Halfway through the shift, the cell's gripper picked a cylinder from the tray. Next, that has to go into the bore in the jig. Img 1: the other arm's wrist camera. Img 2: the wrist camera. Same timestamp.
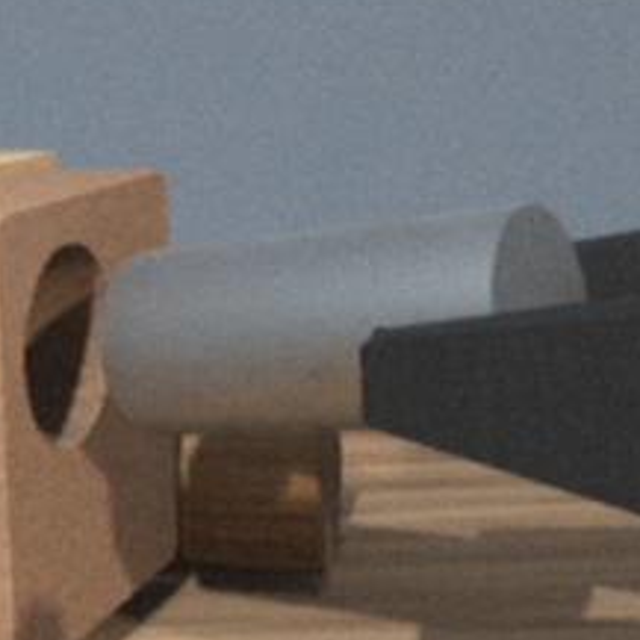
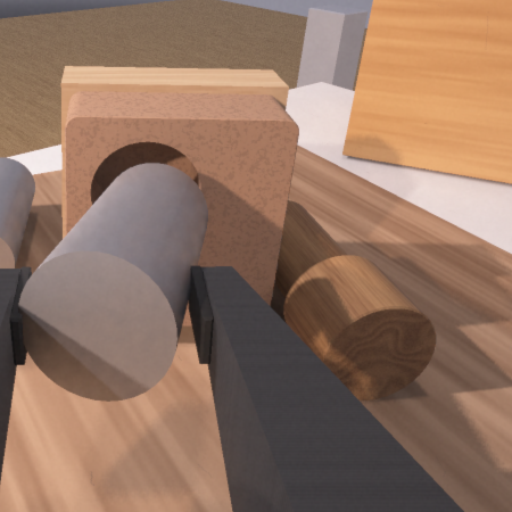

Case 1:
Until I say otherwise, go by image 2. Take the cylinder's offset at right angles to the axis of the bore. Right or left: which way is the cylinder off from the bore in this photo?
It's off to the right.
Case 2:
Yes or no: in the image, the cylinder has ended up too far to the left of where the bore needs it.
No
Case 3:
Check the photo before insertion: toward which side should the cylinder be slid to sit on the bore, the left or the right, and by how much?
The left, 2 mm
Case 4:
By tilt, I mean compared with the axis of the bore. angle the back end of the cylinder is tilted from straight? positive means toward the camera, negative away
+12°
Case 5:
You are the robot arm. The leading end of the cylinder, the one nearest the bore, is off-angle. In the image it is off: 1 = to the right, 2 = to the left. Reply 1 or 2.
1
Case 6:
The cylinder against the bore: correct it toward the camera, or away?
away
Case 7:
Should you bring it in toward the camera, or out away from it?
Out away from it
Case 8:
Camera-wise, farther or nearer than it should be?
Nearer
